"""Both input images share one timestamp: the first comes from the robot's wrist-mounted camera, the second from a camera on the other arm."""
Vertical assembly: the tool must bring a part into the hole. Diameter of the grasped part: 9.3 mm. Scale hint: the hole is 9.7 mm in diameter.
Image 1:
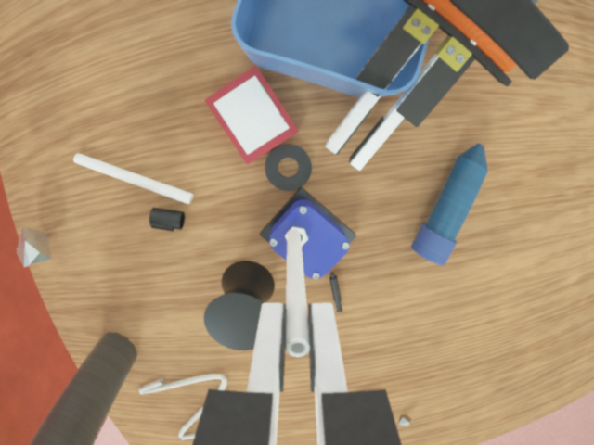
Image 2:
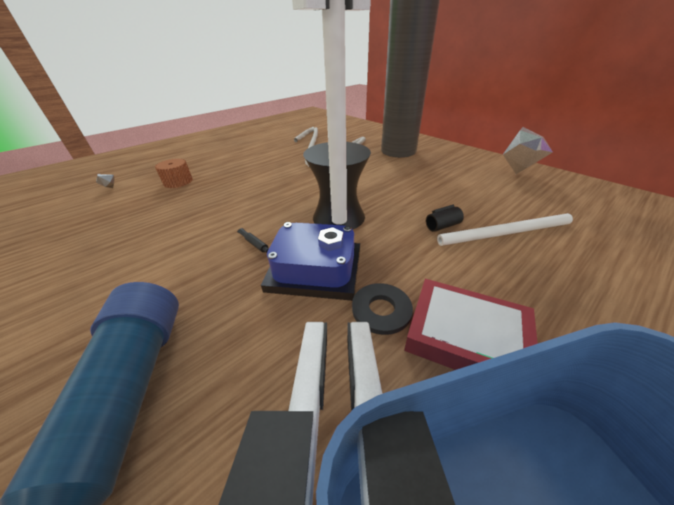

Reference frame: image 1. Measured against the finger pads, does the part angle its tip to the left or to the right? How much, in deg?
left, 1°

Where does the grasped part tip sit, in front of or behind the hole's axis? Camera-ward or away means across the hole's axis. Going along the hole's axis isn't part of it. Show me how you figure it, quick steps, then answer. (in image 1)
Image 1: tip at (293, 235), hole at (296, 237)
Image 2: tip at (339, 220), hole at (330, 235)
Let g be the gap along the axis, d the offset away from image 1's camera, and s the offset to the right in image 1
s ≈ -1.9 mm
In image 1 it looks -2.1 mm out along the axis: 0.36 g + 0.93 d + 0.01 s = -2.1
In image 2 it looks 9.3 mm out along the axis: 0.81 g + 0.5 d - 0.32 s = 9.3
Solving: g = 15.9 mm, d = -8.4 mm
Answer: in front

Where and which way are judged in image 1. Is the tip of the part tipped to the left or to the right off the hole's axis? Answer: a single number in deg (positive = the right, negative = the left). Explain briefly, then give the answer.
Tip at (293, 235)
50 mm back along its center line: (294, 264)
If it were straight, that would be at (294, 265)
The difference has a component of 0.2 px to the right
At about 1.74 px/mm, that's 0.2 / 1.74 = 0.1 mm
Its tail end leans asin(0.1 / 50) = 0° that way
Answer: 0

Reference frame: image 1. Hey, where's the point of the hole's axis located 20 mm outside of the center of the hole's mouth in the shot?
(296, 247)

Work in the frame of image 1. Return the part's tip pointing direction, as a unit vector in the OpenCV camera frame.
[-0.02, -0.31, 0.95]

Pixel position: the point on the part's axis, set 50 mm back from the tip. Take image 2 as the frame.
(337, 138)

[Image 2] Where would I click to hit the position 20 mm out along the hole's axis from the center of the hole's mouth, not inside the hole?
(329, 210)

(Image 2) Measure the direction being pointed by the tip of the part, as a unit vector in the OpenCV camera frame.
[0.03, 0.77, 0.64]

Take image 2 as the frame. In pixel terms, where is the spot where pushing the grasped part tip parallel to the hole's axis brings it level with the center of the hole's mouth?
(339, 240)

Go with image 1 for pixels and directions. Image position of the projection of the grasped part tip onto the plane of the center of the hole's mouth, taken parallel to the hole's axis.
(293, 227)
